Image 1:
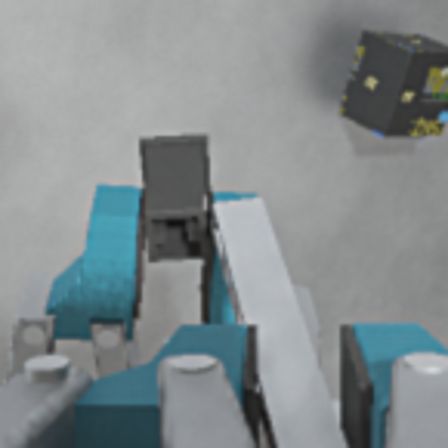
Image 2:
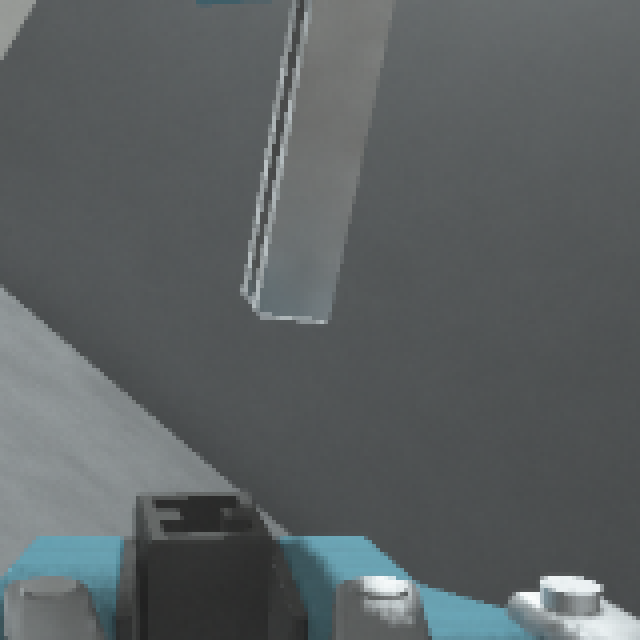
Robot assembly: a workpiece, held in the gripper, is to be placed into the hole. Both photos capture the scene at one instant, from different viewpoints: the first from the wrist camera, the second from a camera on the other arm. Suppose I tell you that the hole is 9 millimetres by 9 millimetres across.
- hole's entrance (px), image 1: (176, 237)
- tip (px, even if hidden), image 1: (237, 217)
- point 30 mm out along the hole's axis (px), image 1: (178, 340)
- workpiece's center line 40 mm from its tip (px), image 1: (291, 401)
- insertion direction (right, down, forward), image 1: [-0.06, -0.58, 0.81]
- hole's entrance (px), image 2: (201, 513)
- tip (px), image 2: (283, 310)
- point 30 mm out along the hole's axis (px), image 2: (212, 213)
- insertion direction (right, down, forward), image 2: [-0.02, 0.95, 0.30]
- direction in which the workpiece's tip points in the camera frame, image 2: [-0.14, 0.92, 0.35]
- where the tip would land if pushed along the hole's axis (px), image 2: (275, 457)
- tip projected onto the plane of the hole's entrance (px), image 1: (231, 165)
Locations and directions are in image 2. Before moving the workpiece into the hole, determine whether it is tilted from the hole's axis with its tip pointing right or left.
left
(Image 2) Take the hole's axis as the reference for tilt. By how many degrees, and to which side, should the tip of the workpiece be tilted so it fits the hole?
7.2° to the right
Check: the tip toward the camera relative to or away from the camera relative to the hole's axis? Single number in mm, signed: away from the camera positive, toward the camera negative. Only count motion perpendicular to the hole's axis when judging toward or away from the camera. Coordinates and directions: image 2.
17
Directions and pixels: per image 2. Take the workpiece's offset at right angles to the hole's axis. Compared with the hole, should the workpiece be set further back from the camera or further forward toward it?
Further forward
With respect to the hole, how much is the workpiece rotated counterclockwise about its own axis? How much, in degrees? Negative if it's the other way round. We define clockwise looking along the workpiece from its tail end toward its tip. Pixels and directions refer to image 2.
0.0
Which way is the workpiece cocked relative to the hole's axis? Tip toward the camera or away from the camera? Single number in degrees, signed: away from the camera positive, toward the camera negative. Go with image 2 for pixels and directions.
3.0
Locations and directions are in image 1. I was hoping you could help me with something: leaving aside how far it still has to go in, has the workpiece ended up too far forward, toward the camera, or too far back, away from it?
forward
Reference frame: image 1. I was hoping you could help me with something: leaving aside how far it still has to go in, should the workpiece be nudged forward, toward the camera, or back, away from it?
back
